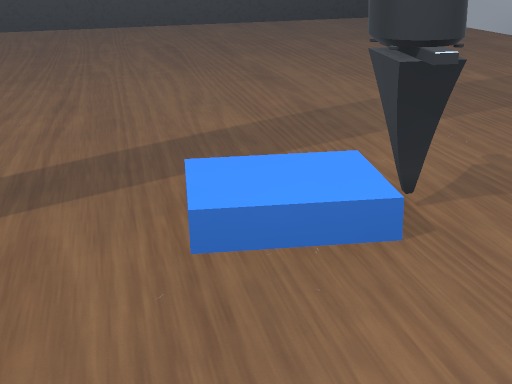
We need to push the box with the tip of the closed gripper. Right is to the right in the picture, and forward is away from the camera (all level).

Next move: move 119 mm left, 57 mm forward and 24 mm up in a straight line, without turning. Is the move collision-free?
No.
